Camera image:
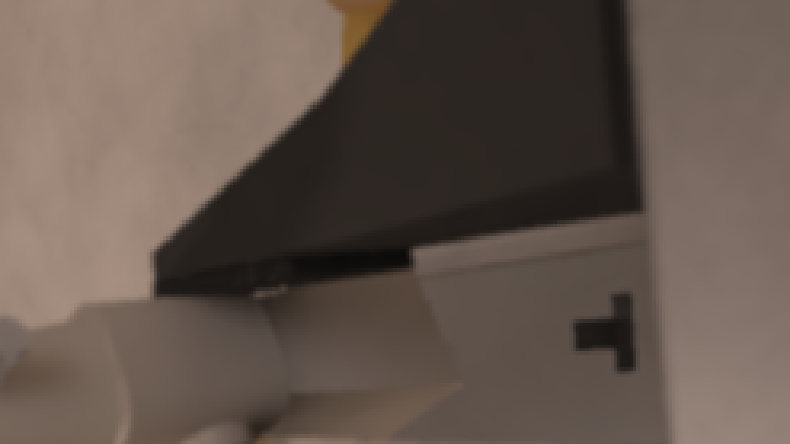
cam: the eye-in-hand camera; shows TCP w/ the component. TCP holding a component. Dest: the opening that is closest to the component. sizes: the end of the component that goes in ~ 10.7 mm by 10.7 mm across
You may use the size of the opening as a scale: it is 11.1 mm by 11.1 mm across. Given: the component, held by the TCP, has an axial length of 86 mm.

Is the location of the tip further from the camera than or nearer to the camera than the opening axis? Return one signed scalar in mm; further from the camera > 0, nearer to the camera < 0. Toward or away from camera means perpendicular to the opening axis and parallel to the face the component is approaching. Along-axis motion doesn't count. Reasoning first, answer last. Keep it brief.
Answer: Tip at (434, 345), opening at (603, 333)
Gap along the axis ≈ 28.9 mm
Pushed straight in, it lands at (587, 335)
Its miss has a component of 15.7 px further from the camera
Scale that way ≈ 5.42 px/mm
Offset = 15.7 / 5.42 = 2.9 mm
=> 2.9

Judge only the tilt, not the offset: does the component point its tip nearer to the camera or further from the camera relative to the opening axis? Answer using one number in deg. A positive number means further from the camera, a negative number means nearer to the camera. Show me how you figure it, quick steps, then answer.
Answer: If it were straight, the component would be seen about 49° from end-on
It's seen about 46° from end-on
Its tail end leans 49 - 46 = 3° nearer to the camera, so its tip points further from the camera
=> 3

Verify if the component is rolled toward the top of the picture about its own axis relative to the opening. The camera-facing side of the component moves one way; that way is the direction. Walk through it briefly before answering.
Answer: Across its tip, its midline runs from (424, 322) to (444, 368)
Matched to the opening, that would run from (431, 319) to (436, 371)
So it's rolled about 25° toward the top of the picture
=> Yes

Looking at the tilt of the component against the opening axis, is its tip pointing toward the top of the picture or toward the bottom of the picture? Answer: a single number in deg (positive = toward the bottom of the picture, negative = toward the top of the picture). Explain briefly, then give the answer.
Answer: Tip at (434, 345)
50 mm back along its center line: (114, 384)
If it were straight, that would be at (100, 367)
The difference has a component of 17.2 px toward the bottom of the picture
At about 8.7 px/mm, that's 17.2 / 8.7 = 2.0 mm
Its tail end leans asin(2.0 / 50) = 2° that way, so its tip points toward the top of the picture
=> -2

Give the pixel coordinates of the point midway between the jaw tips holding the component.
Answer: (219, 376)

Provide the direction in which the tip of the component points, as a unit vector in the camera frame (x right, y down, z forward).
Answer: [0.85, -0.11, 0.52]

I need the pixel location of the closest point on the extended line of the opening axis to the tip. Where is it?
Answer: (448, 344)
